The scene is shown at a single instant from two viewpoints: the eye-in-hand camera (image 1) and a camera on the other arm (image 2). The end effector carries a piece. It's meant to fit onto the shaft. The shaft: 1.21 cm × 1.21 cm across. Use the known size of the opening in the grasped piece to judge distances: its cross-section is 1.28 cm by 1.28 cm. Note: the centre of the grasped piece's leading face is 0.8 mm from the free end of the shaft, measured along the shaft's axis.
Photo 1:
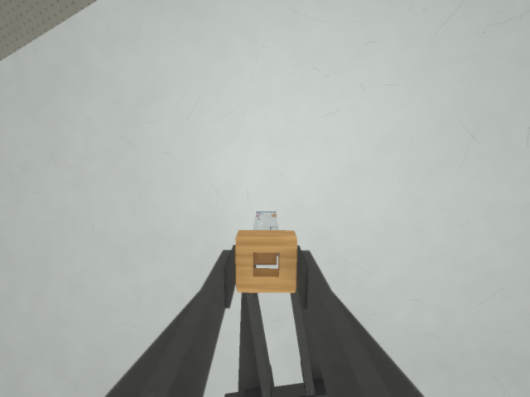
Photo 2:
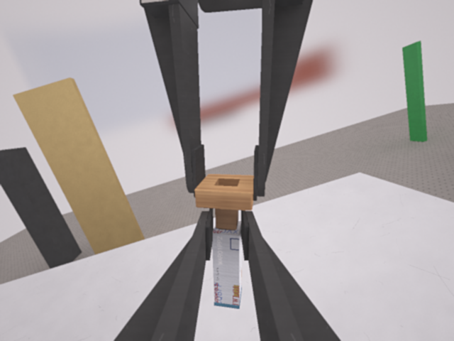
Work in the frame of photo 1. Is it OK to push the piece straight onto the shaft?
Yes. It's lined up and straight, so push it straight on.
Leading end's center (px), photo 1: (266, 256)
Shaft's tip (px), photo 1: (265, 256)
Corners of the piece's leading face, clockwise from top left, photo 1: (237, 229), (295, 230), (293, 282), (238, 282)
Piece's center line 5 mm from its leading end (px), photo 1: (266, 260)
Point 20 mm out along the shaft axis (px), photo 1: (265, 274)
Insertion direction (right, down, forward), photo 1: [0.01, -0.17, 0.98]
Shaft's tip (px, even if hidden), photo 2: (227, 199)
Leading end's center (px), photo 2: (227, 197)
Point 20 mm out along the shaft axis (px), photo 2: (226, 165)
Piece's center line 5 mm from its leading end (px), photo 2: (227, 189)
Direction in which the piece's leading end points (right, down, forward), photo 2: [0.01, 0.96, 0.27]
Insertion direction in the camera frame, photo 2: [0.01, 0.96, 0.27]
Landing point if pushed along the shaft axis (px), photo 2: (227, 199)
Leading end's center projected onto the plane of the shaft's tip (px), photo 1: (266, 256)
